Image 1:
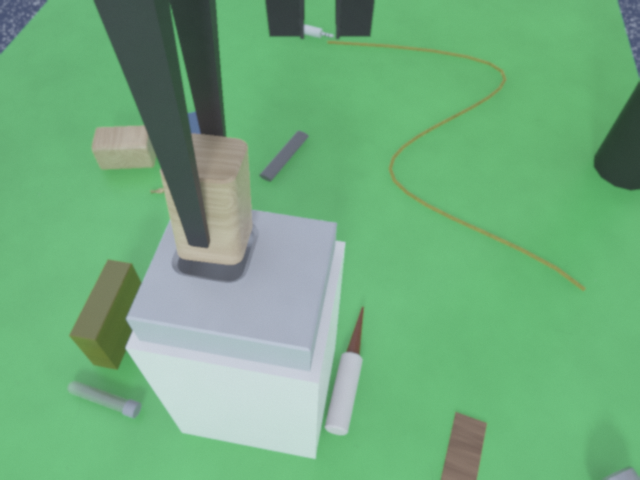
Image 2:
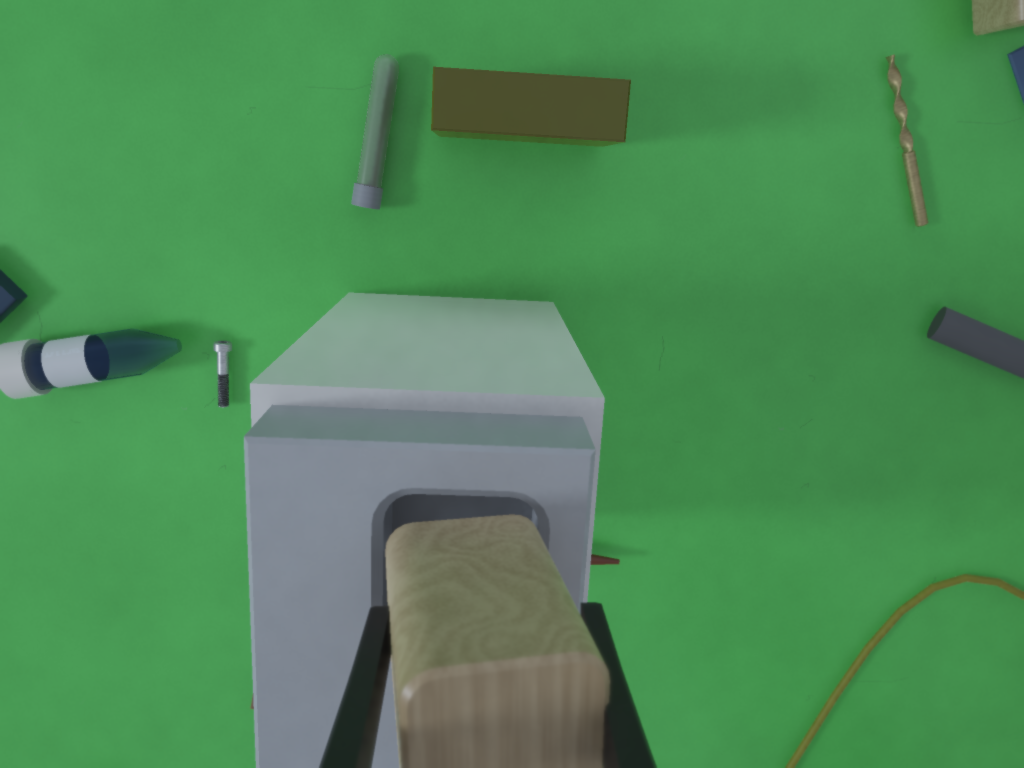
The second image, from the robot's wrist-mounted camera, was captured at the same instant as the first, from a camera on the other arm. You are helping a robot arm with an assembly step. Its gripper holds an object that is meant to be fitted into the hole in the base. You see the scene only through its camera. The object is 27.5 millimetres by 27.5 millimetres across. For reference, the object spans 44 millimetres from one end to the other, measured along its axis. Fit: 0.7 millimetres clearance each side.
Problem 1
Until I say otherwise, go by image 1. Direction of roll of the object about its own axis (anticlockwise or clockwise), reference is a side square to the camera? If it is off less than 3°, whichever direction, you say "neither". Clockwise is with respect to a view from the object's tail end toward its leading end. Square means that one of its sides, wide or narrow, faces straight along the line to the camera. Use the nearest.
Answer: clockwise

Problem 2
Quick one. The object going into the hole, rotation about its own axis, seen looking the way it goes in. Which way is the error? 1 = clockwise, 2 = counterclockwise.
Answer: 2

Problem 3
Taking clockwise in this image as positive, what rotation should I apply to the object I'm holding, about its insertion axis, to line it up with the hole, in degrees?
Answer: +3°

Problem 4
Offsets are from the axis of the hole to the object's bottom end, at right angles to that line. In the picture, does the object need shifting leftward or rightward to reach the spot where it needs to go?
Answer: It needs shifting leftward.

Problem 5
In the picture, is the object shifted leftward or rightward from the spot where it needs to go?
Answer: It's shifted rightward.

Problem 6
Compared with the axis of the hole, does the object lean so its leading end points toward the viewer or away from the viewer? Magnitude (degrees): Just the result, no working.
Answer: toward, 8°

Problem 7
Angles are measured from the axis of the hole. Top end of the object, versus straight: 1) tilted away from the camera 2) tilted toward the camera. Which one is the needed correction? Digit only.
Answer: 2

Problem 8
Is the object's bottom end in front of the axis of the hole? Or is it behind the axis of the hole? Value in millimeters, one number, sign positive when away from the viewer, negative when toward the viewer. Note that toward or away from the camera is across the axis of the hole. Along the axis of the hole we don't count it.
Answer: +0.6
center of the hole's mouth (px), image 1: [215, 247]
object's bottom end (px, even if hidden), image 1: [216, 239]
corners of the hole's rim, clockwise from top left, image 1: [194, 216], [257, 226], [239, 280], [172, 269]
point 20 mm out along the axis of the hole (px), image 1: [208, 218]
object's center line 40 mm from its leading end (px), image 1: [206, 164]
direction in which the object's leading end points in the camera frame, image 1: [-0.05, 0.70, 0.71]
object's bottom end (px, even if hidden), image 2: [463, 585]
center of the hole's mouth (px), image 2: [459, 571]
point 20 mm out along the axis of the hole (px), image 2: [456, 631]
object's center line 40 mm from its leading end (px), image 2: [502, 735]
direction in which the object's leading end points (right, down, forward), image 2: [-0.19, -0.26, 0.95]
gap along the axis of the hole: 4.4 mm
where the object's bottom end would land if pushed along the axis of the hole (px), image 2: [464, 573]
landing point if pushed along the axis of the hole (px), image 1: [217, 245]
